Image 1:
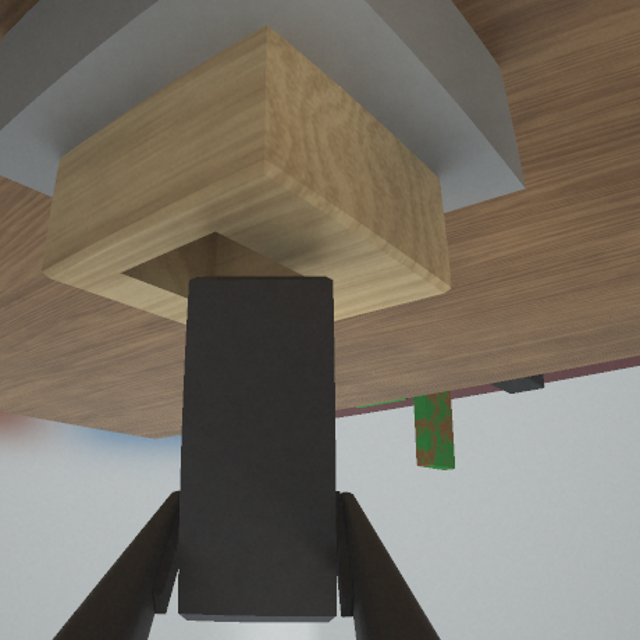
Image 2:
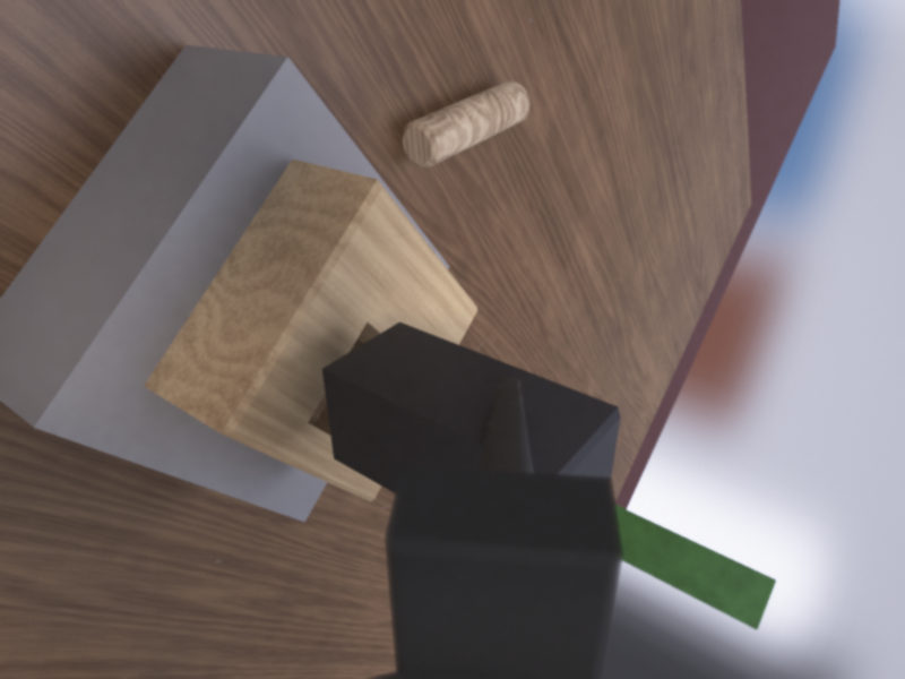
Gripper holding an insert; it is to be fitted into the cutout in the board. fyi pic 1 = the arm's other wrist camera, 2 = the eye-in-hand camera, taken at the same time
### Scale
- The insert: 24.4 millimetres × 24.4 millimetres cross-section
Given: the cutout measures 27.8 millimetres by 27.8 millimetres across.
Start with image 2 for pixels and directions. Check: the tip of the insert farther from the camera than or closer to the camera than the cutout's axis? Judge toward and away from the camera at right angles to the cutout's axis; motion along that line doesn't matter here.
Closer
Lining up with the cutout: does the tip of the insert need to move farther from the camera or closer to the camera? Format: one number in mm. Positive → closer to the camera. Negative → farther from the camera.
-14.4
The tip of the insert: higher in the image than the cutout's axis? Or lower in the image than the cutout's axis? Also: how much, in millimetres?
Higher, 0.6 mm
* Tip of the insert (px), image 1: [263, 299]
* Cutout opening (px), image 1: [214, 275]
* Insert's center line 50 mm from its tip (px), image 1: [260, 574]
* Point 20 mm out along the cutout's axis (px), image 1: [211, 368]
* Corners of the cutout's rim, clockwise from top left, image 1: [120, 273], [215, 231], [309, 278], [214, 308]
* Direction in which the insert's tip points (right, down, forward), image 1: [0.00, -0.97, 0.26]
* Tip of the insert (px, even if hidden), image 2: [363, 387]
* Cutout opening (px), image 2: [367, 392]
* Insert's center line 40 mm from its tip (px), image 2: [510, 457]
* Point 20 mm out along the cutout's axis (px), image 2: [427, 420]
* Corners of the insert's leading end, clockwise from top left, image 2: [322, 369], [392, 326], [397, 403], [333, 449]
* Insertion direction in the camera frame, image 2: [-0.79, -0.30, 0.53]
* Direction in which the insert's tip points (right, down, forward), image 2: [-0.80, -0.31, 0.52]
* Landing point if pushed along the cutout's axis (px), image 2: [334, 374]
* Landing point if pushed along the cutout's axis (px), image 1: [264, 254]
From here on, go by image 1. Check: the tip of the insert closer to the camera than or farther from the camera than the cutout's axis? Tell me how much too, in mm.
Closer, 10.6 mm
